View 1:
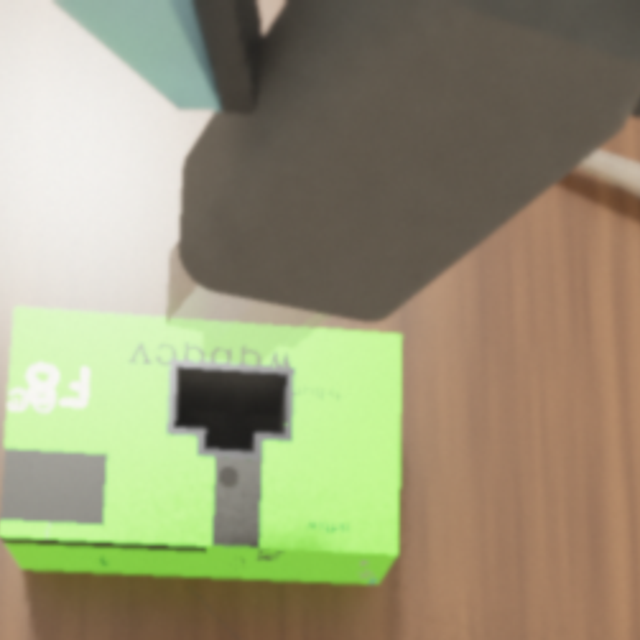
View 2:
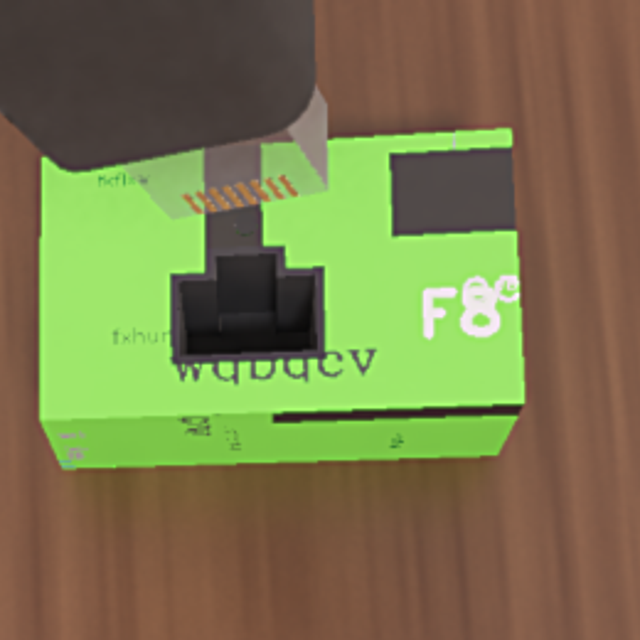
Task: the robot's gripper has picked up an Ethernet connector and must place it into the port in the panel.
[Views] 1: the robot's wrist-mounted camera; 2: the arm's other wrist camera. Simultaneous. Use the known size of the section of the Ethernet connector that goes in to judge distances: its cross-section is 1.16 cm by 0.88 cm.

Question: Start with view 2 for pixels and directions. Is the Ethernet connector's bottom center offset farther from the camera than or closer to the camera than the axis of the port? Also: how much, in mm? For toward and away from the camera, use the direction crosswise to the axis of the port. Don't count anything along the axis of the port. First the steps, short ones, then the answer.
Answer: View 2: bottom at [249, 164], port at [247, 315]
View 1: bottom at [231, 302], port at [231, 400]
Let g be the gap along the axis, d the offset away from view 2's camera, and s the offset to the right in view 2
s ≈ 0.4 mm
In view 2 it looks 10.7 mm out along the axis: 0.34 g + 0.94 d = 10.7
In view 1 it looks 8.5 mm out along the axis: 0.32 g - 0.95 d - 0.01 s = 8.5
Solving: g = 29.1 mm, d = 0.9 mm
Answer: Farther, 0.9 mm
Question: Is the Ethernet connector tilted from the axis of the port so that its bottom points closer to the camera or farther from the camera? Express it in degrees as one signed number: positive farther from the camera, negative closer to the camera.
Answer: -1
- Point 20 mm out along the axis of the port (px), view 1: [234, 332]
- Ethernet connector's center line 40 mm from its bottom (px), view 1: [436, 78]
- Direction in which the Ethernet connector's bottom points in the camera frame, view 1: [-0.45, 0.14, 0.88]
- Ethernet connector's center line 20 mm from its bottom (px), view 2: [148, 32]
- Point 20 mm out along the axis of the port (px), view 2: [245, 226]
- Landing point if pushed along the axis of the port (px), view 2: [251, 306]
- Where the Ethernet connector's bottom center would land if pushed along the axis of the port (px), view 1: [227, 407]
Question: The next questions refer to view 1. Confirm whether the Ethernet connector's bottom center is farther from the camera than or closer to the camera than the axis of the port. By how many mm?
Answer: Closer, 0.8 mm
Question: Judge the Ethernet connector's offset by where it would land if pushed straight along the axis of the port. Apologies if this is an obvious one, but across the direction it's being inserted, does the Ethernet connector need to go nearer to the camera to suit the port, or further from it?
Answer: further
